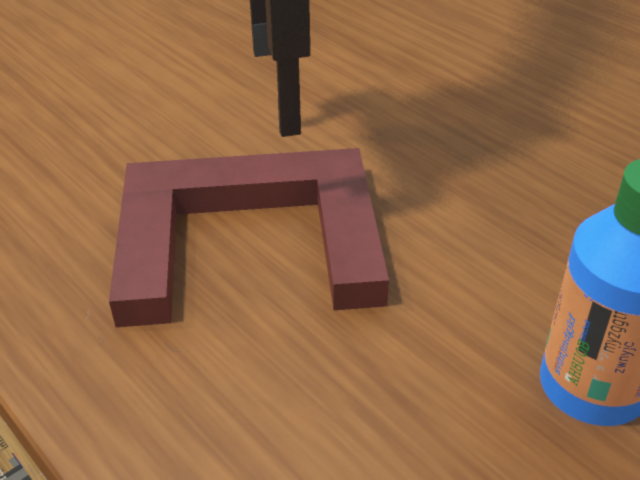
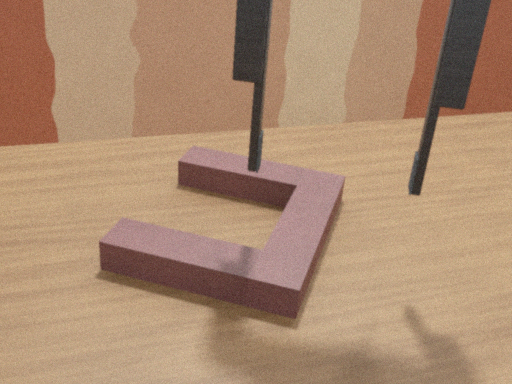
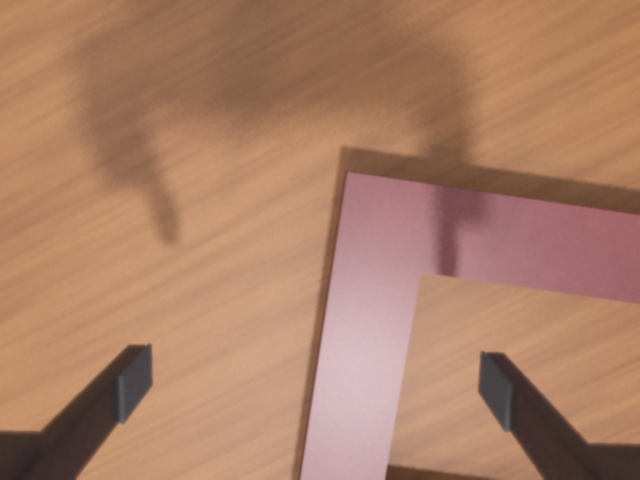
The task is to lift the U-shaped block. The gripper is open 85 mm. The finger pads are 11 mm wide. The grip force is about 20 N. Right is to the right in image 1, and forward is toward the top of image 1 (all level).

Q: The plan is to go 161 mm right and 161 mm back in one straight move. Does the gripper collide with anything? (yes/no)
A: yes
